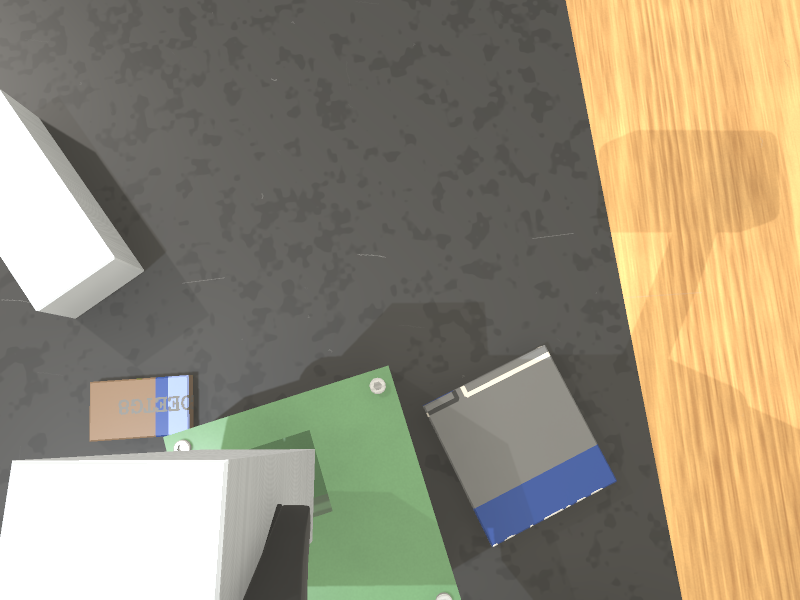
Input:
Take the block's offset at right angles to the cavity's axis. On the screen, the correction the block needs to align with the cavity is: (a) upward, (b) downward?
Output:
(b) downward

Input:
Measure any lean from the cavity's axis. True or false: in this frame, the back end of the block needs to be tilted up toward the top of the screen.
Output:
False

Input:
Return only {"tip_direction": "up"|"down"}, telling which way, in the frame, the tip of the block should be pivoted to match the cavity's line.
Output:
{"tip_direction": "up"}

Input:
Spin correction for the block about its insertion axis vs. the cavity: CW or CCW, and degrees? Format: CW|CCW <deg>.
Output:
CCW 17.3

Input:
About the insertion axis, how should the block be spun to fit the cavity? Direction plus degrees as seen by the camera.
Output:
CCW 17.3°
